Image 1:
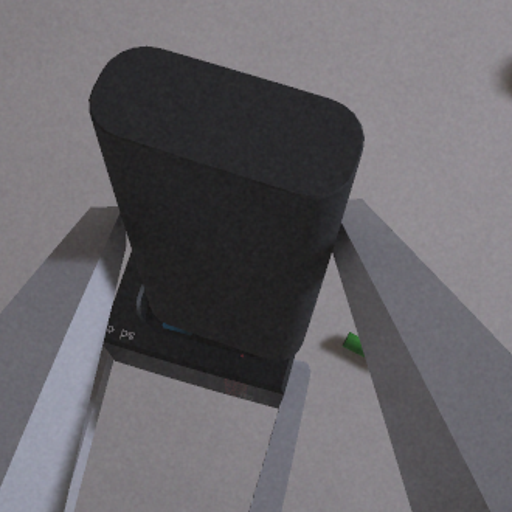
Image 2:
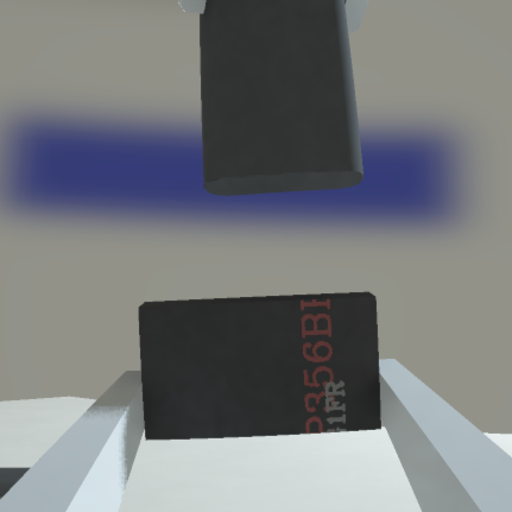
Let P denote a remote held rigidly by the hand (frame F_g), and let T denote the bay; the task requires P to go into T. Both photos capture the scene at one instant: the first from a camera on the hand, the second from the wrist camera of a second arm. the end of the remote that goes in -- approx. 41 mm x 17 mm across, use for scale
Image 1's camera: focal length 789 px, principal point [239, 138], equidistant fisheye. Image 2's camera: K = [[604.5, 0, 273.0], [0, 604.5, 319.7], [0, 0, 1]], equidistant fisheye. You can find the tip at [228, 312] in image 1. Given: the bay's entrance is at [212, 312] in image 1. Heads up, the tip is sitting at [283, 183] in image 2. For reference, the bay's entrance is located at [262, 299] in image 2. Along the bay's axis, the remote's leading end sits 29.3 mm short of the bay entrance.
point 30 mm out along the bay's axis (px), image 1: [209, 283]
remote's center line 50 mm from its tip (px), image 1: [226, 237]
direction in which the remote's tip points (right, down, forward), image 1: [-0.01, 0.49, 0.87]
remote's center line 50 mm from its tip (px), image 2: [272, 17]
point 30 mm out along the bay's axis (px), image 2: [257, 187]
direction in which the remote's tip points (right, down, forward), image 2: [0.06, 1.00, -0.05]
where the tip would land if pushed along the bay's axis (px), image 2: [289, 297]
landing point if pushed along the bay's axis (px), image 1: [229, 337]
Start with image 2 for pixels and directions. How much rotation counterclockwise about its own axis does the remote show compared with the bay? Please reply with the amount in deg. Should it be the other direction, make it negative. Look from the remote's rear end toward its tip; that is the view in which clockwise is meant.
-3.6
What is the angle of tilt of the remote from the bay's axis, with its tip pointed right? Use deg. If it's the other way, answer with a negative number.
0.7
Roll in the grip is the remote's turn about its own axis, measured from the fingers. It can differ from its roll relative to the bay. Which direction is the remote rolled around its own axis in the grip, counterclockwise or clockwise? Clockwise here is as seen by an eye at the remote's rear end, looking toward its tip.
clockwise
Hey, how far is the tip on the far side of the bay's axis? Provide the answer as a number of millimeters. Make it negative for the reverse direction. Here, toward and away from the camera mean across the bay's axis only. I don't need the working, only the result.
-5.6
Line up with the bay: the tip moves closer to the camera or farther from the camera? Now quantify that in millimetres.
farther, 5.6 mm
